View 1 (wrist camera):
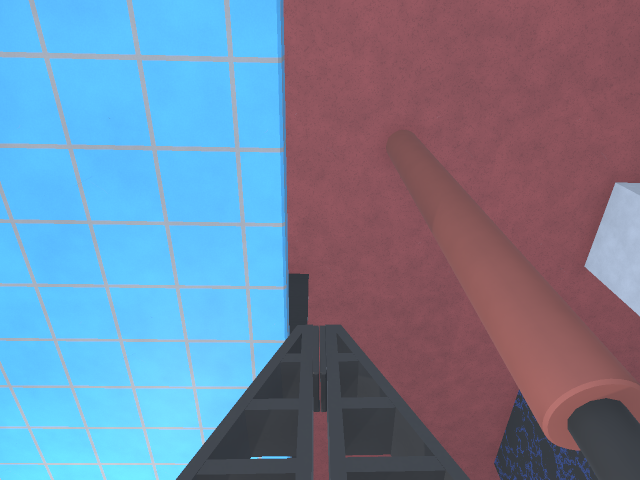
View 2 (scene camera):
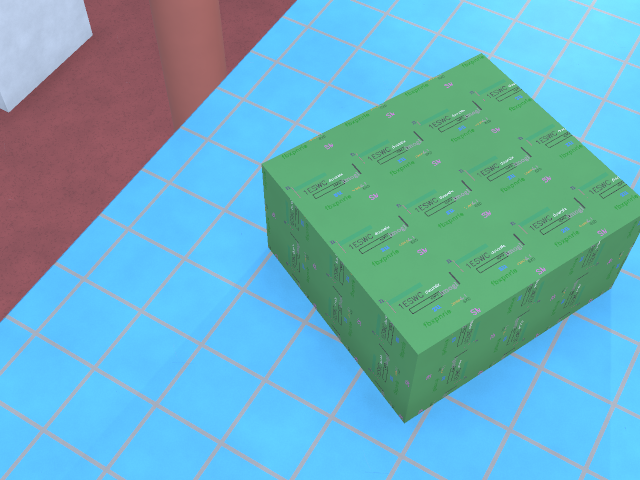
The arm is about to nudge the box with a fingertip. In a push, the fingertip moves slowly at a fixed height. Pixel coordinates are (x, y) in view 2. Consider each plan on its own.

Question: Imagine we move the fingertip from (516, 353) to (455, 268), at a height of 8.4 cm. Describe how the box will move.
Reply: It slides, and turns clockwise by about 10° (seen from above).

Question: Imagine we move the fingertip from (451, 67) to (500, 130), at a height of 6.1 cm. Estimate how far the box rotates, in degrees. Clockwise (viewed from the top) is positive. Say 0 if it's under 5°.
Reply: 18

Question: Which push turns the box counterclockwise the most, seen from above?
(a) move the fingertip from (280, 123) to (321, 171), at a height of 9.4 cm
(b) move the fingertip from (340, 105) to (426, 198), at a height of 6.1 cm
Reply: (a)
